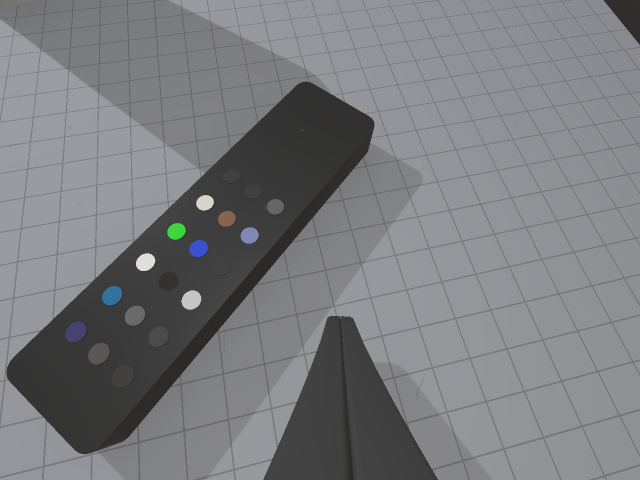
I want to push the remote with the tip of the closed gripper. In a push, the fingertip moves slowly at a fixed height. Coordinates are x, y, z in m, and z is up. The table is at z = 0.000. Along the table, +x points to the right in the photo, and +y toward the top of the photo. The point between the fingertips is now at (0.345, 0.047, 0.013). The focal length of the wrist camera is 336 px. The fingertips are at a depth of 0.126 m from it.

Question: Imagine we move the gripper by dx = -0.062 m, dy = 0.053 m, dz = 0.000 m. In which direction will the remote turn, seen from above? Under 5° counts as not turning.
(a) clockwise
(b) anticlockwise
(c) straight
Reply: b

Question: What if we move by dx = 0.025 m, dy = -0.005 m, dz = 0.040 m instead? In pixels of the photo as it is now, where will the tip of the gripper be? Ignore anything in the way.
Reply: (449, 316)
